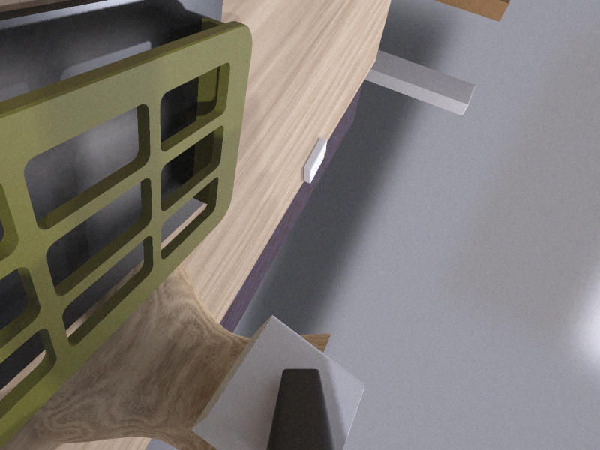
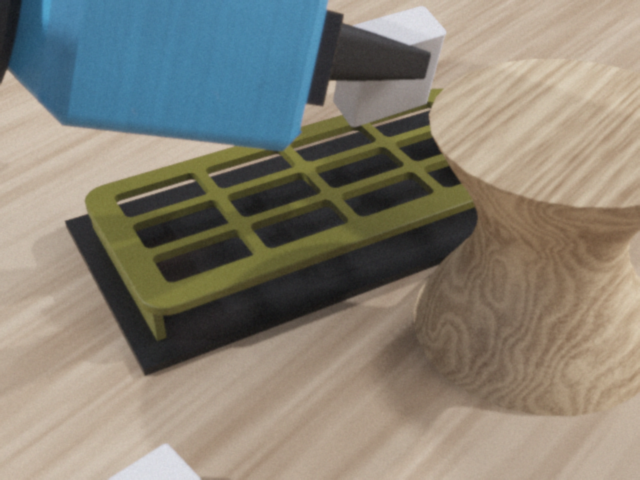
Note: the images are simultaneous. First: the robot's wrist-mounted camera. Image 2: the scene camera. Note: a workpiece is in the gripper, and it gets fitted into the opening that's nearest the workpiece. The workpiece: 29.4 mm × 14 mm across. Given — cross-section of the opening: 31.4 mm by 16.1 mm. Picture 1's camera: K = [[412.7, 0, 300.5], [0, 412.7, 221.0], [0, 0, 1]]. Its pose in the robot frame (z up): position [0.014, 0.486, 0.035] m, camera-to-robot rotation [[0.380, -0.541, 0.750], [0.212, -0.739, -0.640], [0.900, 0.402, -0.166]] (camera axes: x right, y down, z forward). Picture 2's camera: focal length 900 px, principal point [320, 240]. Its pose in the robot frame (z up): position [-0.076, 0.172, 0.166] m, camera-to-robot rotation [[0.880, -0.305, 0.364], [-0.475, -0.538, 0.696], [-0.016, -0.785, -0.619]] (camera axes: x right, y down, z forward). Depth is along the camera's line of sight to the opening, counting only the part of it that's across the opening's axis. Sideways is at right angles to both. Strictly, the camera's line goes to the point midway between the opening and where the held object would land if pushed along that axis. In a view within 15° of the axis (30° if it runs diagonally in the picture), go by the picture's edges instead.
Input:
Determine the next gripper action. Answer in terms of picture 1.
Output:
Tilt the workpiece's back end 9° up in the image and 14° towards the camera, pivoting on its leading end. Shift the workpiece 4 mm up in the image and 2 mm away from the camera. Then guide it straight in.
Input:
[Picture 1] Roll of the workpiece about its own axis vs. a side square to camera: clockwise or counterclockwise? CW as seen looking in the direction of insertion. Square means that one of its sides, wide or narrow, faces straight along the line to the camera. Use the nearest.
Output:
Clockwise
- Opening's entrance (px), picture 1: [114, 287]
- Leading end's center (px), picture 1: [234, 368]
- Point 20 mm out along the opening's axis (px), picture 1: [178, 321]
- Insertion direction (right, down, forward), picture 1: [-0.90, -0.40, 0.17]
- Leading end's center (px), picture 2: [380, 101]
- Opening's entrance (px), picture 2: [387, 193]
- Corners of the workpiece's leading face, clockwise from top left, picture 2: [331, 99], [406, 75], [428, 103], [352, 128]
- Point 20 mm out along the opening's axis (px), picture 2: [389, 145]
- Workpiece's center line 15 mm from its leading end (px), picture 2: [387, 67]
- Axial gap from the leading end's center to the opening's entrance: 39 mm
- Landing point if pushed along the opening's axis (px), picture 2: [377, 197]
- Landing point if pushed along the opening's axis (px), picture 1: [102, 298]
